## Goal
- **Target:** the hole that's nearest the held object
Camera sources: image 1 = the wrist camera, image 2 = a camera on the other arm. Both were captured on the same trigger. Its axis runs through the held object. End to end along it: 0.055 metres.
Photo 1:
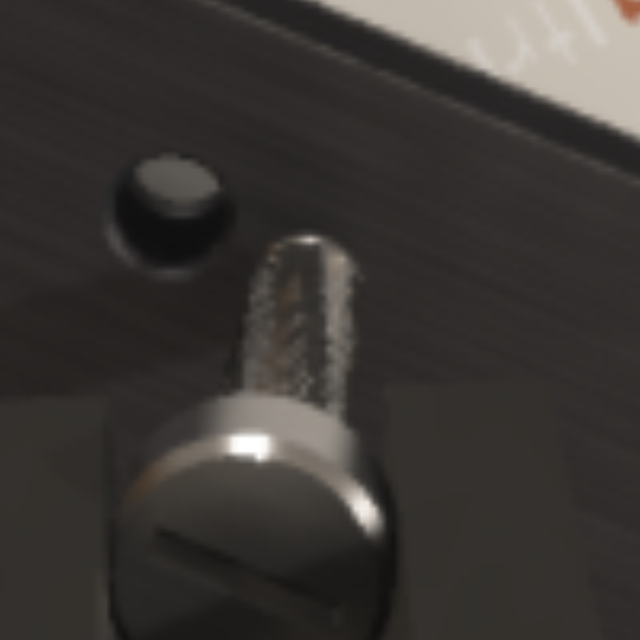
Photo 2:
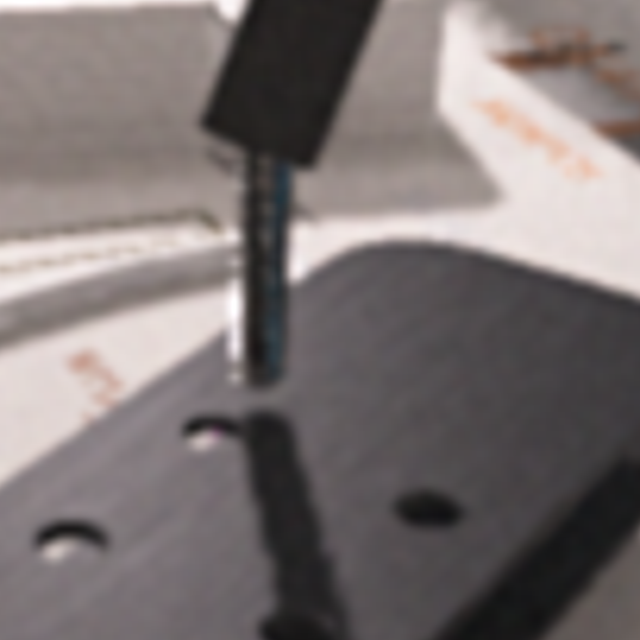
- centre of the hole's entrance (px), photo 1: [169, 216]
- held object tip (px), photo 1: [307, 286]
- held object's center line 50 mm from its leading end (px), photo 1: [253, 545]
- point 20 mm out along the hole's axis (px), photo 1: [154, 292]
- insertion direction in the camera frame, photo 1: [0.04, -0.19, 0.98]
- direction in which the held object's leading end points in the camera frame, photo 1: [0.10, -0.19, 0.98]
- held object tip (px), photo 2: [259, 376]
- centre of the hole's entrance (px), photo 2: [216, 431]
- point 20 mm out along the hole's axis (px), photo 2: [220, 299]
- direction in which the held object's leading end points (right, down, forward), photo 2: [-0.01, 0.88, 0.47]
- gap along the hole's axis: 3.7 mm
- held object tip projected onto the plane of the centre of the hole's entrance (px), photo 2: [258, 399]
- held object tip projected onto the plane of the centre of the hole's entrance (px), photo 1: [307, 272]

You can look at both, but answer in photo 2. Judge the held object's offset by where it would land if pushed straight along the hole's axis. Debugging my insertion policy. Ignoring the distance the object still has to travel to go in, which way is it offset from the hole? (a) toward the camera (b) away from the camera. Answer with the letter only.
b

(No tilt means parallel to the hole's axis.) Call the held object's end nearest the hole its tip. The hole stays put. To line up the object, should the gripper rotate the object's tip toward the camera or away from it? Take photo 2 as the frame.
Rotate the tip 3° toward the camera.

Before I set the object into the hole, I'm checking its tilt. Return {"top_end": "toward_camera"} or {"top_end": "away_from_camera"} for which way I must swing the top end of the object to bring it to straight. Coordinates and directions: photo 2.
{"top_end": "away_from_camera"}

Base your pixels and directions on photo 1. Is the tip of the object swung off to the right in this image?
Yes.

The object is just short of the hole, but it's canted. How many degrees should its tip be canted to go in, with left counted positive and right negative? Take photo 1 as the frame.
+3°
